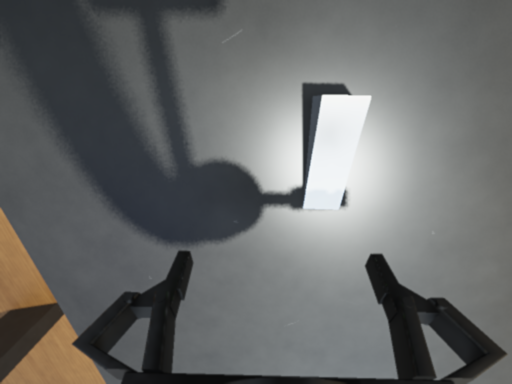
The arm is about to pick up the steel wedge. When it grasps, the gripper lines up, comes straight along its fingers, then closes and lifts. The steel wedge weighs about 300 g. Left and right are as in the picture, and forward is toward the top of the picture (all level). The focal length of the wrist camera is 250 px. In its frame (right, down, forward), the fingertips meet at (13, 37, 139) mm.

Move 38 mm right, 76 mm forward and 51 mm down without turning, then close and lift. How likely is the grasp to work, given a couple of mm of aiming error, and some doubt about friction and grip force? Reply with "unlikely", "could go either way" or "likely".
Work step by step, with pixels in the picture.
Open fingertips: (261, 110) and (414, 111)
Their height above the table: 17 mm
Way in: clear.
The fingers overlap it by 10 mm from their tips.
Width at the pads: 27 mm
Once gripped, the pads press on it head-on.
Weight: about 300 g
Center of mass: (331, 143)
The pads can hold that.
Answer: likely
